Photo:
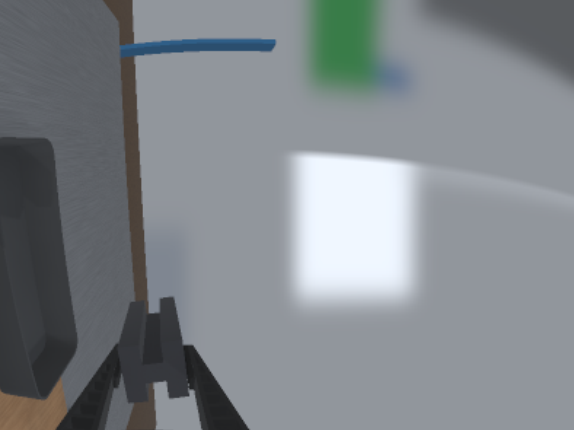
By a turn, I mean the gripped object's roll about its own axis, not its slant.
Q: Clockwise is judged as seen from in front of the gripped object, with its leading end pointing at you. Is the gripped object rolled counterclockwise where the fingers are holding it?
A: no
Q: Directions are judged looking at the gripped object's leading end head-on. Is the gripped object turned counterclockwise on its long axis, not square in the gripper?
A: no
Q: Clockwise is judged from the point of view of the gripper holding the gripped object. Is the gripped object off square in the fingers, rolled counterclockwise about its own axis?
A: yes
